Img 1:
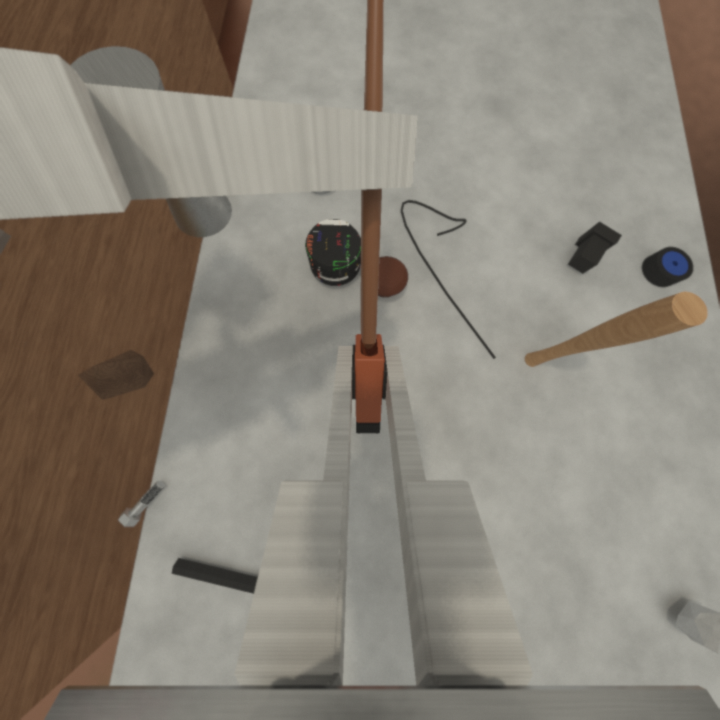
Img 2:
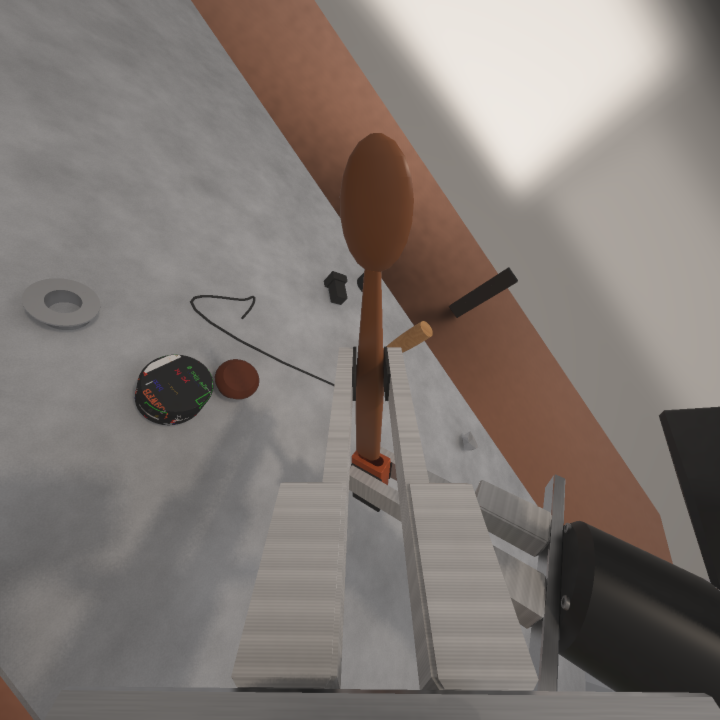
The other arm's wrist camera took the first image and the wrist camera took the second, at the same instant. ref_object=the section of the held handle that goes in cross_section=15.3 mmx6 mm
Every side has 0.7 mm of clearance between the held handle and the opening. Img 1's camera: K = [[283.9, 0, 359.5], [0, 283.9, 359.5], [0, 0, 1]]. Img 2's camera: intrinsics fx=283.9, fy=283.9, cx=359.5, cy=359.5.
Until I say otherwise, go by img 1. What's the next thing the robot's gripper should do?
Turn the held handle 3° clockwise, as seen from its tail end. Move the held handle 0.5 mm right and 2.0 mm closer to the camera. Then guide it straight in.

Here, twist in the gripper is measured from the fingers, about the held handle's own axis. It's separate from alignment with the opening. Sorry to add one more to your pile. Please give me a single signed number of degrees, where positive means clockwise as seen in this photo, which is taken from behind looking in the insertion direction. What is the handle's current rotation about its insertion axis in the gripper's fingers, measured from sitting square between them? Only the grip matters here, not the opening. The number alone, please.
28

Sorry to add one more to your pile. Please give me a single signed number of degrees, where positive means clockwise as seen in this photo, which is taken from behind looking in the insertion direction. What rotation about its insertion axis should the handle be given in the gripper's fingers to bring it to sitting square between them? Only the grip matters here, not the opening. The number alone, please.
-28
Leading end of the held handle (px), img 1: (367, 342)
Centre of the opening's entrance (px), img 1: (369, 345)
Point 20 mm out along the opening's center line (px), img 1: (370, 302)
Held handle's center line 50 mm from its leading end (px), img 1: (370, 216)
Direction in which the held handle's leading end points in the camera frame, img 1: [0.00, 0.83, 0.56]
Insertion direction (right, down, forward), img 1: [0.00, 0.83, 0.56]
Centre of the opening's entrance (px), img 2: (370, 457)
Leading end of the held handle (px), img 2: (367, 456)
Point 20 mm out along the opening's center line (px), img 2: (371, 435)
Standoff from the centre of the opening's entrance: 0.2 mm
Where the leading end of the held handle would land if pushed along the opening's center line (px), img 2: (367, 456)
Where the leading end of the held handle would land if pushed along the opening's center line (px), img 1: (367, 343)
